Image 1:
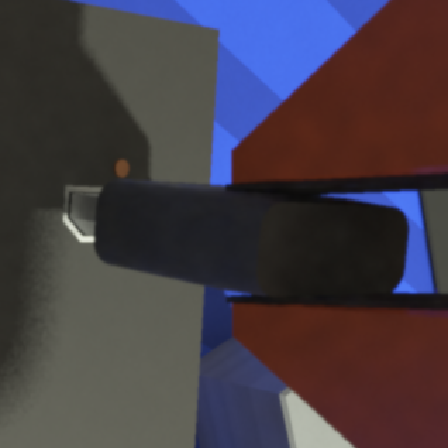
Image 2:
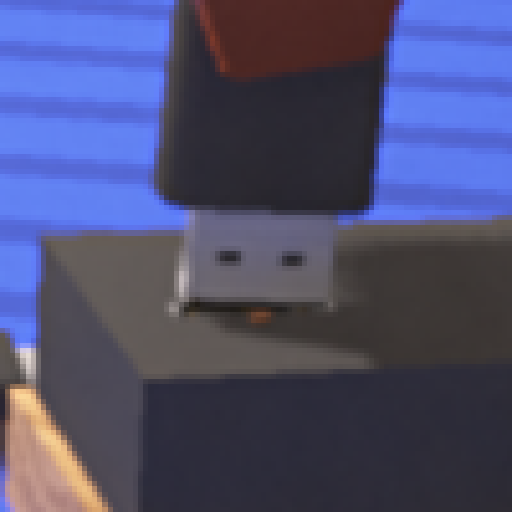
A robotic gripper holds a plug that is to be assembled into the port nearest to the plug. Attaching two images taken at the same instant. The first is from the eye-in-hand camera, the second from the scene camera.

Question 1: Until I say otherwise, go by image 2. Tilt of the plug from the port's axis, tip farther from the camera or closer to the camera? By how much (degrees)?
closer, 3°

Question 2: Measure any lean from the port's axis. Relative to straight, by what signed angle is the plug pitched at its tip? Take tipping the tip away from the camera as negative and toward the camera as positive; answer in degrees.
+3°

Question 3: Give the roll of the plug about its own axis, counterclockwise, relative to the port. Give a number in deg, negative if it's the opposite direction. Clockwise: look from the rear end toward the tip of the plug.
0

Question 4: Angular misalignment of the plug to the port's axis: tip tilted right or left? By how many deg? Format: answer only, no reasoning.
left, 4°

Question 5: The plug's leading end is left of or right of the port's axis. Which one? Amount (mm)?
right, 0.1 mm
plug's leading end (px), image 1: [120, 214]
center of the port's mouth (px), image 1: [117, 214]
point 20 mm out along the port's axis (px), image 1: [250, 227]
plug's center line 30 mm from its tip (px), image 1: [319, 247]
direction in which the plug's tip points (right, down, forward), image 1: [-0.62, -0.12, 0.78]
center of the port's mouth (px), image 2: [249, 304]
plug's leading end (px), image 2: [250, 297]
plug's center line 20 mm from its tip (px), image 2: [274, 90]
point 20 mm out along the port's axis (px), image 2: [258, 99]
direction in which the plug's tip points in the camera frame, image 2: [-0.12, 0.99, 0.01]
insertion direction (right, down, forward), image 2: [-0.06, 1.00, 0.07]
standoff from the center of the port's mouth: 0.7 mm
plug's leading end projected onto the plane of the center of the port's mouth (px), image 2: [249, 304]
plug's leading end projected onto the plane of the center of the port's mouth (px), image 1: [116, 214]

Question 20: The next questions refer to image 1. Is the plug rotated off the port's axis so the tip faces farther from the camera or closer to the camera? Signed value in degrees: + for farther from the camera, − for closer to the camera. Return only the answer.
+4

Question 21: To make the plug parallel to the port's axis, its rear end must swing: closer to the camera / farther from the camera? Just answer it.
farther
